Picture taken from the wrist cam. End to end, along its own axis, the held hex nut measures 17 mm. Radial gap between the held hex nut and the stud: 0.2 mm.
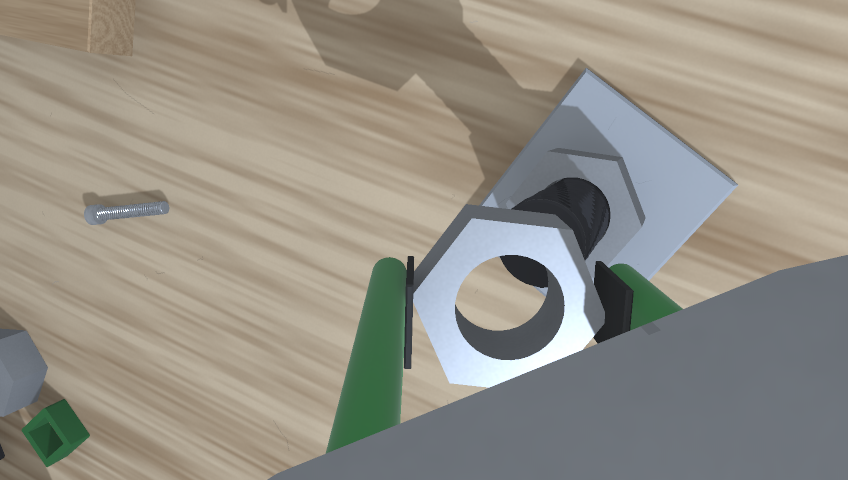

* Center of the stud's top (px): x=540, y=244
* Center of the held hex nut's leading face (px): x=499, y=284
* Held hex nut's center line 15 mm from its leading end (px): x=508, y=305
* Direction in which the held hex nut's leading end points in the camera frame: [-0.01, -0.20, 0.98]
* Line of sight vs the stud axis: 15 deg
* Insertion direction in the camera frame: [0.35, -0.18, 0.92]
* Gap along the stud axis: 7.9 mm
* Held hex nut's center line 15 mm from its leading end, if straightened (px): x=479, y=302
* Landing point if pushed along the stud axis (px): x=508, y=275
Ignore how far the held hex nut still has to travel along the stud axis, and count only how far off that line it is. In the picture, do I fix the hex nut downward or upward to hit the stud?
Fix it upward in the picture.
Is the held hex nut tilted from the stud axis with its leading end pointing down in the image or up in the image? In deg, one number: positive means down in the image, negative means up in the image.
-1
